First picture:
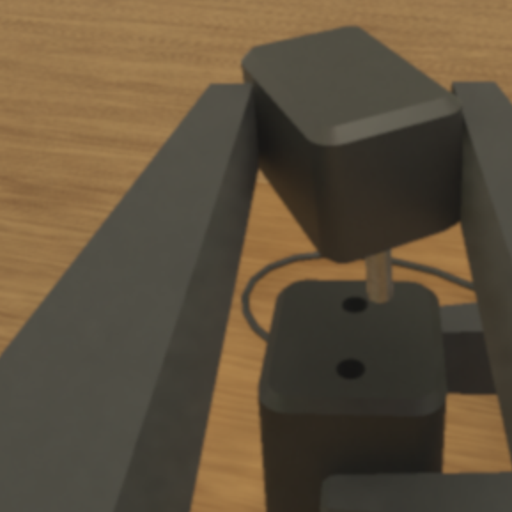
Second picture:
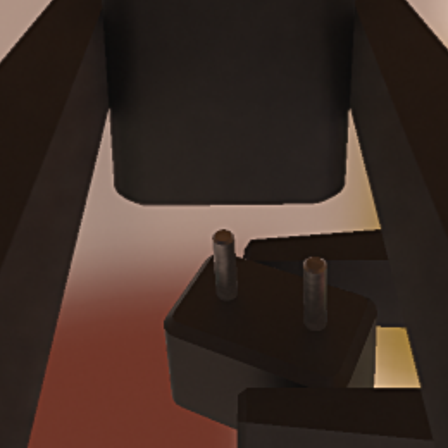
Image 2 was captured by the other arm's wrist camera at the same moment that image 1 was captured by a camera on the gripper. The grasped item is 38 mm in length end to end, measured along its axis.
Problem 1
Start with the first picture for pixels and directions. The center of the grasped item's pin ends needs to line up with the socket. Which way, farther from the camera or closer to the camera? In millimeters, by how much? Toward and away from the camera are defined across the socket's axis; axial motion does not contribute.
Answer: 6.5 mm farther

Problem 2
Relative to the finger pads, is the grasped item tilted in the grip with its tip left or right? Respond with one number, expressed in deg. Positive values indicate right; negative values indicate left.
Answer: +3

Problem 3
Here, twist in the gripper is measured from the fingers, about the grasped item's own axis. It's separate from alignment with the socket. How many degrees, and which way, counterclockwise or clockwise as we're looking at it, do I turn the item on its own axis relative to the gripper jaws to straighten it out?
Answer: 24 degrees clockwise

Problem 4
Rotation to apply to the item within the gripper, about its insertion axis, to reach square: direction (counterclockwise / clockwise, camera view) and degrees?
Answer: clockwise, 24°

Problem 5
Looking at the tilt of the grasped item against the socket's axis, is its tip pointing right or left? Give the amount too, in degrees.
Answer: 3 degrees right

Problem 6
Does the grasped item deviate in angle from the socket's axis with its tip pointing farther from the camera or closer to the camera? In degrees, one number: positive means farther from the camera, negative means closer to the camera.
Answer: +3

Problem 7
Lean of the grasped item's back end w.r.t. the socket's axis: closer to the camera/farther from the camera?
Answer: Closer

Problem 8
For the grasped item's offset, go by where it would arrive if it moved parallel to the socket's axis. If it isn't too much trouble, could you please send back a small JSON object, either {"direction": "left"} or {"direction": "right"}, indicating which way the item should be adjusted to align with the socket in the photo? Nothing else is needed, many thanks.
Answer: {"direction": "left"}

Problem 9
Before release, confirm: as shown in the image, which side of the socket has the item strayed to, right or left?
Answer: Right

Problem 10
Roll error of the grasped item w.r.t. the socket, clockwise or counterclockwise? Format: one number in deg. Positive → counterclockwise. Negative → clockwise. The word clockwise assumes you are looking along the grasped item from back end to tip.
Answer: +27

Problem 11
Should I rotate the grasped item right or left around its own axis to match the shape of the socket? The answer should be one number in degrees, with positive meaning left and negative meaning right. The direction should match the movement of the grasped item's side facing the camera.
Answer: +27

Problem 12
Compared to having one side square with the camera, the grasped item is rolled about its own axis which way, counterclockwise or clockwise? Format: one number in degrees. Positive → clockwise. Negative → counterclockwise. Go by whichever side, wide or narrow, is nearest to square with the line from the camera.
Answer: -22

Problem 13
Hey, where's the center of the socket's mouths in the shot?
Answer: (352, 335)

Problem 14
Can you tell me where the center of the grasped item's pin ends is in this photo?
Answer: (357, 266)

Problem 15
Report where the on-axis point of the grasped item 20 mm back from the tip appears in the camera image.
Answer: (349, 169)

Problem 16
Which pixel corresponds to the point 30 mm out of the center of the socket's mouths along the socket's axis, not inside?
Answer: (351, 202)

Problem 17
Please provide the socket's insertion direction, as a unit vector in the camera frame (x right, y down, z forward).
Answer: [0.00, 0.92, 0.40]

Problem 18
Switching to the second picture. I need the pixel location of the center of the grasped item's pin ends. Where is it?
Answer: (267, 248)

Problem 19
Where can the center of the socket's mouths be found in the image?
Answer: (233, 151)

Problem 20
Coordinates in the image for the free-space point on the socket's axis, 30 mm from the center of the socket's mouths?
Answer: (234, 284)

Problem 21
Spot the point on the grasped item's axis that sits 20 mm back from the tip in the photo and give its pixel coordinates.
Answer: (271, 326)

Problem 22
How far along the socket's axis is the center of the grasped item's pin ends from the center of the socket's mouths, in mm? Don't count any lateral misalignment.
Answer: 20.7 mm

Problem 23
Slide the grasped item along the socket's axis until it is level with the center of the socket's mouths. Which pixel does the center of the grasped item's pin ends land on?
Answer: (269, 155)

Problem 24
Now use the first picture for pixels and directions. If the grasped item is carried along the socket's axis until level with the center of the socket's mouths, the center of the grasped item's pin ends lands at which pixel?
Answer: (357, 357)

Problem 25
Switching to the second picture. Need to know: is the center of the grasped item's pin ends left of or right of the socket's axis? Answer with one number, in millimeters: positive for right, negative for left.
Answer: +6.5

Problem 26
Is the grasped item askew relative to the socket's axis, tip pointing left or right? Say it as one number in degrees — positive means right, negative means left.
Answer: -3

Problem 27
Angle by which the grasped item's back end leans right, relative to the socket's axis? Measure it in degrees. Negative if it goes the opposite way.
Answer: +3
